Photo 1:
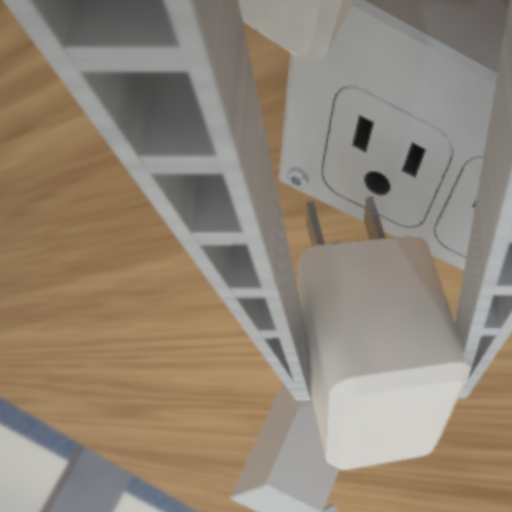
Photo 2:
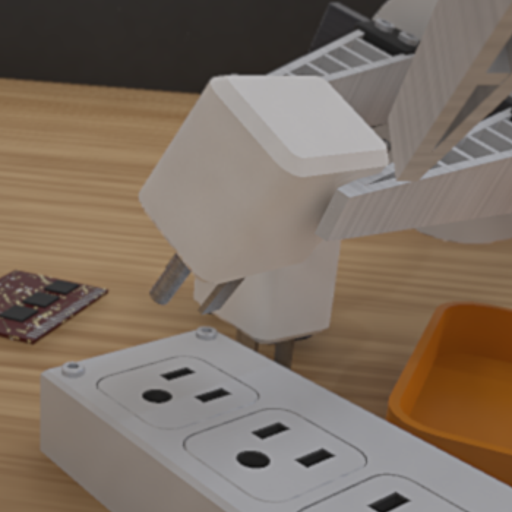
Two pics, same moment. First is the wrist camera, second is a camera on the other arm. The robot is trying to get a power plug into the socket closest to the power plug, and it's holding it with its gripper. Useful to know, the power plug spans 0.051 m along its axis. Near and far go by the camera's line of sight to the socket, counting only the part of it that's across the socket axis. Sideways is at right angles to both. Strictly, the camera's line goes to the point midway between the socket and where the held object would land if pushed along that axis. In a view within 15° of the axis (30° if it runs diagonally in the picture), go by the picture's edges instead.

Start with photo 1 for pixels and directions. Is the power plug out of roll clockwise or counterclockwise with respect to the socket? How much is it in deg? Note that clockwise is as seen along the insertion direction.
Counterclockwise, 8 deg
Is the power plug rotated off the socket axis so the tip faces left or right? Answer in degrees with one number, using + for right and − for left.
-30
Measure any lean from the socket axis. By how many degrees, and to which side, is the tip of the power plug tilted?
30° to the left
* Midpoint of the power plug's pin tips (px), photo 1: (338, 228)
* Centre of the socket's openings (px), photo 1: (383, 164)
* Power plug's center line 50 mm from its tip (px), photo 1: (392, 425)
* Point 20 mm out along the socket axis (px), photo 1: (354, 227)
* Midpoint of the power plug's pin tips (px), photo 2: (176, 293)
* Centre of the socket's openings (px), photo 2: (177, 389)
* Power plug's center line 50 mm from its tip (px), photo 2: (307, 118)
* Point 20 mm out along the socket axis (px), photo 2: (183, 308)
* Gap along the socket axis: 22.4 mm
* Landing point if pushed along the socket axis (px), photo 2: (170, 384)
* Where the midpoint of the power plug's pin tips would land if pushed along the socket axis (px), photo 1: (371, 157)
